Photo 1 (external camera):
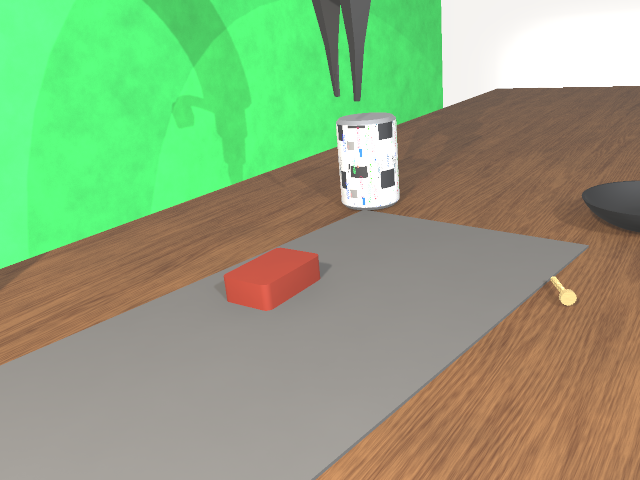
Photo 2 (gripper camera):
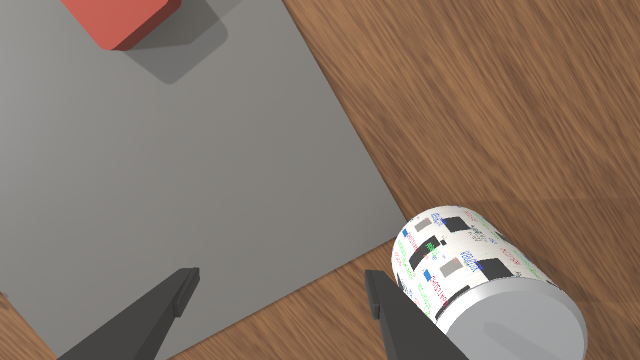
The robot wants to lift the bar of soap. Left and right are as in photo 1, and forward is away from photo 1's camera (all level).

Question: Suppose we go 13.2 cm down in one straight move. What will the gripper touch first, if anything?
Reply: Nothing
